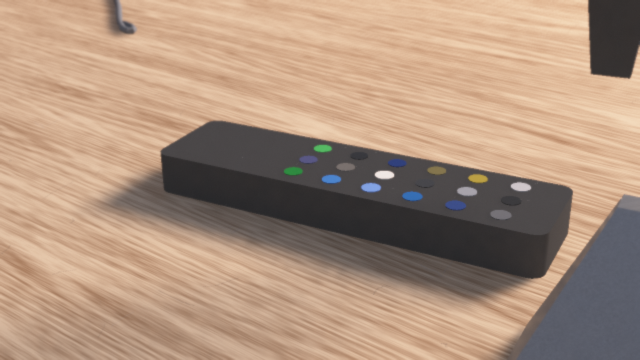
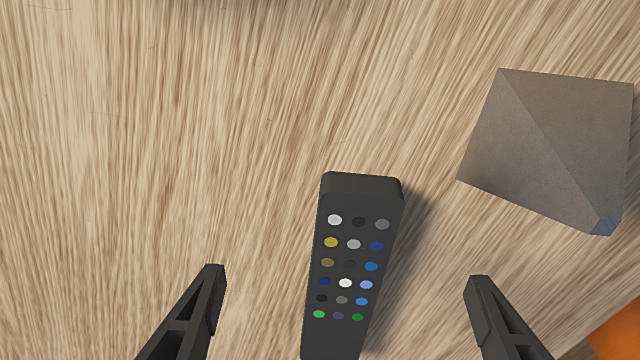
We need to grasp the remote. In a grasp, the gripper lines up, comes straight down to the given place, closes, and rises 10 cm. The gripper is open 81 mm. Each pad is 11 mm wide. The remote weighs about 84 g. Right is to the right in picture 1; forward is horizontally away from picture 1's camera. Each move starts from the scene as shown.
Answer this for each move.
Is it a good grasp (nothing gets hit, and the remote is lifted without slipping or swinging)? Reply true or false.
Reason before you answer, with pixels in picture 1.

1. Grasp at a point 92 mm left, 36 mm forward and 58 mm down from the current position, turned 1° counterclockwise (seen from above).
Open fingertips: (293, 202) and (373, 121)
Their height above the table: 19 mm
Way in: clear.
Between the pads: nothing. They close 2 mm short of it.
Answer: false

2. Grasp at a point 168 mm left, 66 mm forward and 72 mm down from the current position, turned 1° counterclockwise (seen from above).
Open fingertips: (96, 202) and (202, 128)
Their height above the table: 5 mm
Way in: clear.
Between the pads: nothing. They close 6 mm to the side of it.
Answer: false
